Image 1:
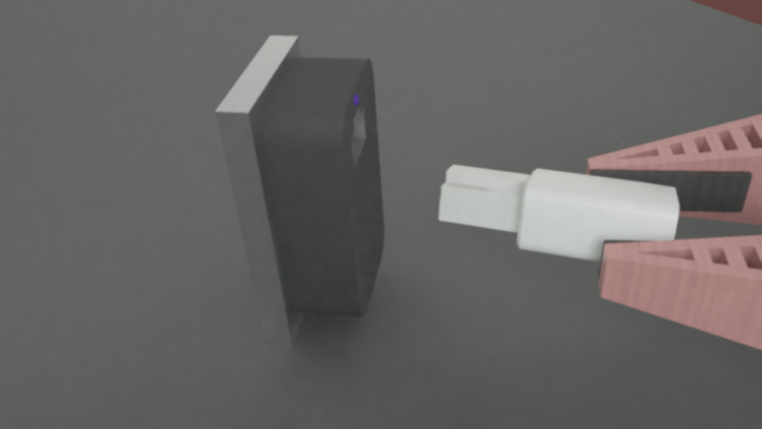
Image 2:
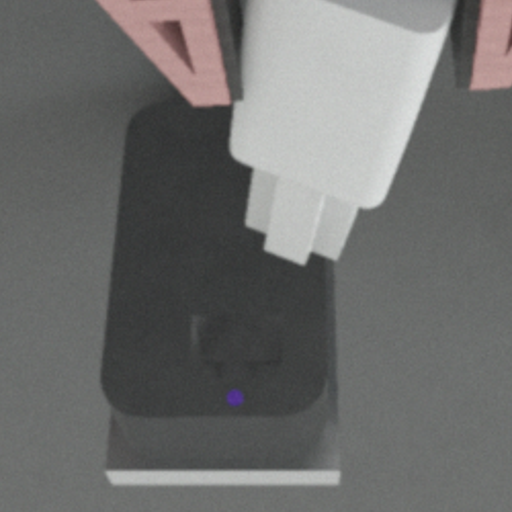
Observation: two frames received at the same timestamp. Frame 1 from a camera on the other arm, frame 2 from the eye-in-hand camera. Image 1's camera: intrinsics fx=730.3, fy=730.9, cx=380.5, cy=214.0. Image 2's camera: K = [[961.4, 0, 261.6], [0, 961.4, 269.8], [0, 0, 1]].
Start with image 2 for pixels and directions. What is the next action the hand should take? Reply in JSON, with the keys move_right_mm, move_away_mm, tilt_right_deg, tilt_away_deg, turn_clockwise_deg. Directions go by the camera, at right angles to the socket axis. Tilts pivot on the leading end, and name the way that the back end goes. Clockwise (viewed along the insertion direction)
{"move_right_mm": -9.3, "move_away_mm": -5.6, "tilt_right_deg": -8, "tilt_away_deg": 0, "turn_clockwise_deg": -21}
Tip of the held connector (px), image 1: (446, 195)
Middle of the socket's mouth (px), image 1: (358, 138)
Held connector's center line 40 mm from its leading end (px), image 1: (669, 227)
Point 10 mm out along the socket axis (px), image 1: (408, 140)
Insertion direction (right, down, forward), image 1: [-0.98, -0.06, 0.18]
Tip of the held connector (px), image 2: (300, 222)
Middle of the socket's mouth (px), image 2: (236, 338)
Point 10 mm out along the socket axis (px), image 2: (231, 303)
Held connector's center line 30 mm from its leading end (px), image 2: (342, 47)
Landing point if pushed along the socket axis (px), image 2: (301, 296)
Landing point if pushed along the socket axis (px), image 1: (352, 190)

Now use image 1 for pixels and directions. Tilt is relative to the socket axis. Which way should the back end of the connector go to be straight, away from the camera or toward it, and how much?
Away from the camera, 7 degrees.

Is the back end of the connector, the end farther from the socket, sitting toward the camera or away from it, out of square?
Toward the camera
